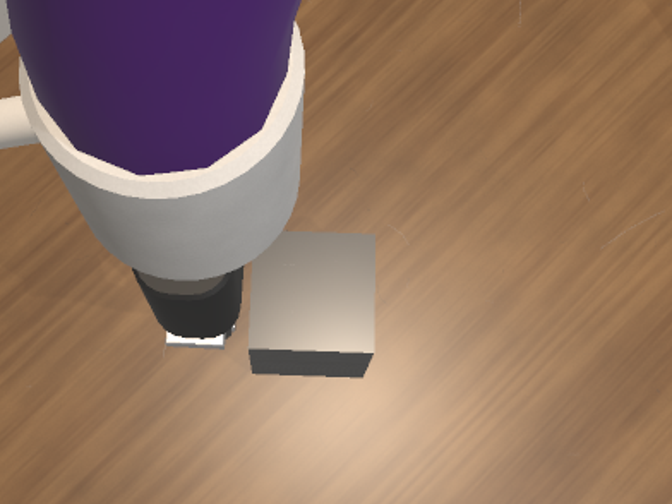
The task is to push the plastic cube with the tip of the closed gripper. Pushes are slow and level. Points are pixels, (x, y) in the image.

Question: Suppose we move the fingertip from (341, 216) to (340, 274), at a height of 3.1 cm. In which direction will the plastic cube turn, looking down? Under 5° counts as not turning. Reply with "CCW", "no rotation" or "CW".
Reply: CW
